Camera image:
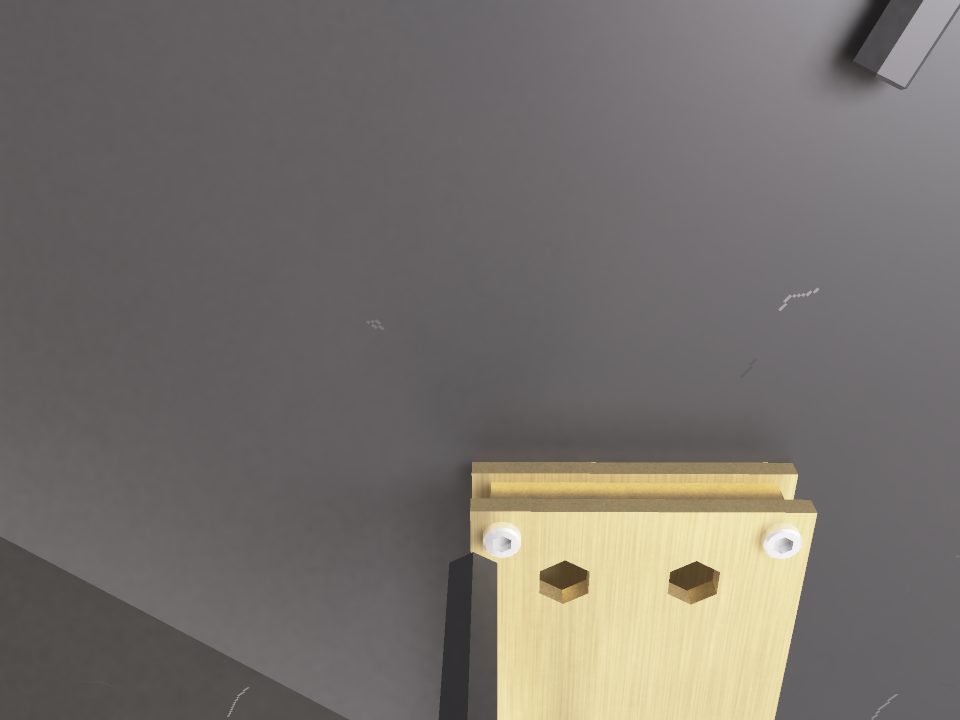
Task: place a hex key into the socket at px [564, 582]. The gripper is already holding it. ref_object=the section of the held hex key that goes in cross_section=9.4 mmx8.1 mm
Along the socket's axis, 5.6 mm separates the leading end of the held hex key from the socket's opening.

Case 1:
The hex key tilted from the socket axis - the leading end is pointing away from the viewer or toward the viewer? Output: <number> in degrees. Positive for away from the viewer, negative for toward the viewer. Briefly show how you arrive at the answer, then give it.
If it were straight, the hex key would be seen about 41° from end-on
It's seen about 41° from end-on
Its back end leans 41 - 41 = 0°
=> 0
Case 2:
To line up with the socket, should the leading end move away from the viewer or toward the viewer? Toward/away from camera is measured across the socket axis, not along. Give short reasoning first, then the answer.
Leading end at (473, 571), socket at (564, 582)
Gap along the axis ≈ 5.6 mm
Pushed straight in, it lands at (474, 549)
Its miss has a component of 34.6 px toward the viewer
Scale that way ≈ 4.35 px/mm
Offset = 34.6 / 4.35 = 8.0 mm
=> Away
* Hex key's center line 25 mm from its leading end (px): (469, 686)
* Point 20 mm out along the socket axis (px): (572, 667)
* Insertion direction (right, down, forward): [0.02, -0.47, 0.88]
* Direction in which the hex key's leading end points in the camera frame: [0.02, -0.47, 0.88]
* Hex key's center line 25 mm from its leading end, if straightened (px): (469, 686)
